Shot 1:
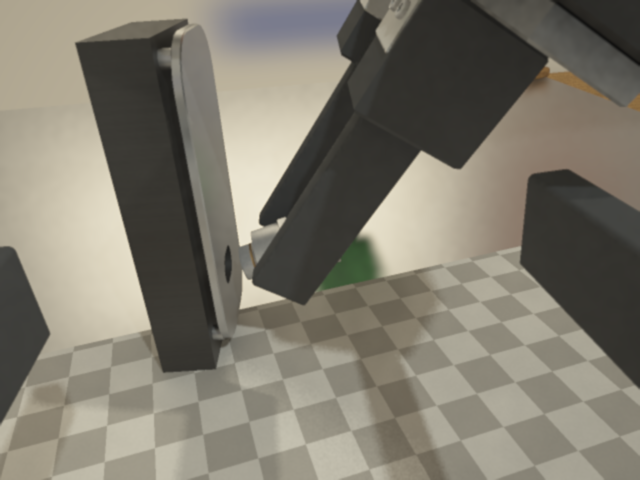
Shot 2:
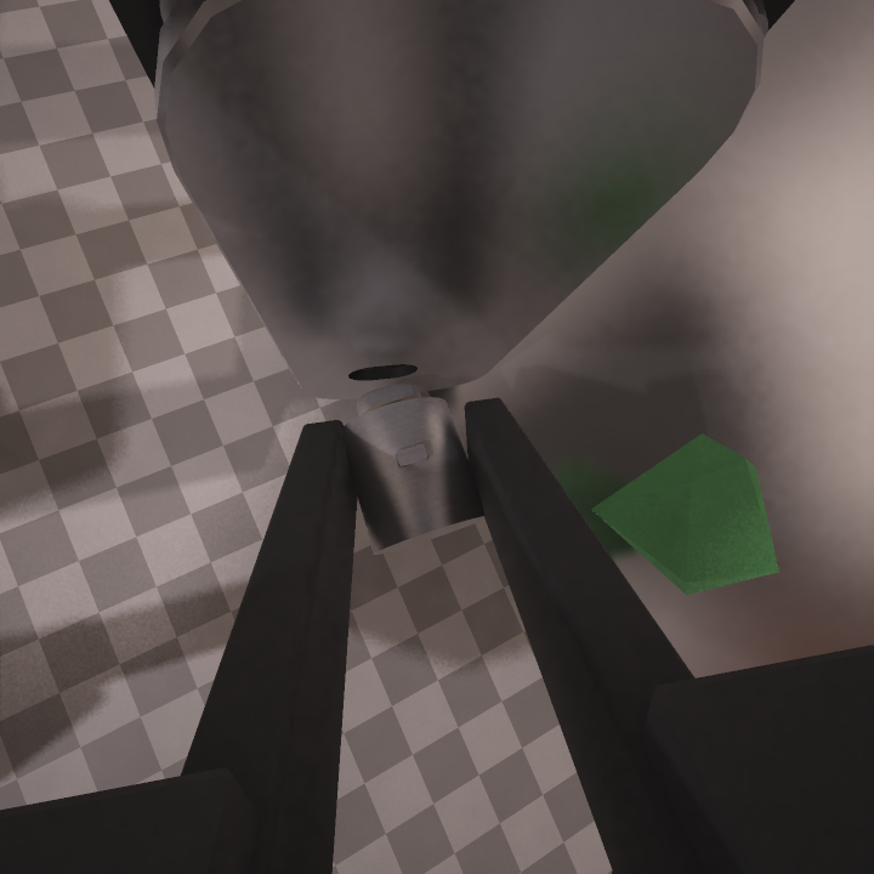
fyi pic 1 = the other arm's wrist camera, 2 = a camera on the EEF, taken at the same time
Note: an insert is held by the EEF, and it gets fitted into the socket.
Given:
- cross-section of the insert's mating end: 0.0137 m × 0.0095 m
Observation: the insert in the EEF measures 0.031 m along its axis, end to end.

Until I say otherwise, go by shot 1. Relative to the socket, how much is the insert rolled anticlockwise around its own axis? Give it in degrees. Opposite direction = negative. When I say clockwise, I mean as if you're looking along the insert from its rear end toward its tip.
2
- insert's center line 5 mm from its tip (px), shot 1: (257, 258)
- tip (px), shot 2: (387, 395)
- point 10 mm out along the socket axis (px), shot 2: (389, 418)
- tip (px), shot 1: (243, 263)
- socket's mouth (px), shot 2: (383, 372)
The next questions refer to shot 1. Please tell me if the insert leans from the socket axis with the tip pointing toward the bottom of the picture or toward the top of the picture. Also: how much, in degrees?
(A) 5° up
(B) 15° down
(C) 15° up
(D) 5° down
B
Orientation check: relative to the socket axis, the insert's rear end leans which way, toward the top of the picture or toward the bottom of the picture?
up
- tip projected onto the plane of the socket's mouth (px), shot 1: (228, 264)
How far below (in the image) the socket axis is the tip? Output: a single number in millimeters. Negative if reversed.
0.1
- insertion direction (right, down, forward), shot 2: [-0.15, -0.98, 0.10]
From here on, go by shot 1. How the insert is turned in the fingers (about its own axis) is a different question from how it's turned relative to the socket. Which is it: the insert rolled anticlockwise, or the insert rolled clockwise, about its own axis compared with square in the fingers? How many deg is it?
clockwise, 4°
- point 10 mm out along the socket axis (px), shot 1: (258, 262)
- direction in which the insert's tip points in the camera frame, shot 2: [-0.31, -0.90, 0.29]
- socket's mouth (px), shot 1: (228, 264)
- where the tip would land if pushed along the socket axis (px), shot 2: (384, 373)
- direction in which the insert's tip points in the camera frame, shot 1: [-0.95, 0.32, -0.01]
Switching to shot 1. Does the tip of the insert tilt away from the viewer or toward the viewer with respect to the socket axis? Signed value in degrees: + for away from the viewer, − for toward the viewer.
0
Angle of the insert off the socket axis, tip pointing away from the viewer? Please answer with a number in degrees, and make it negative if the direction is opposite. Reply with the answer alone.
0
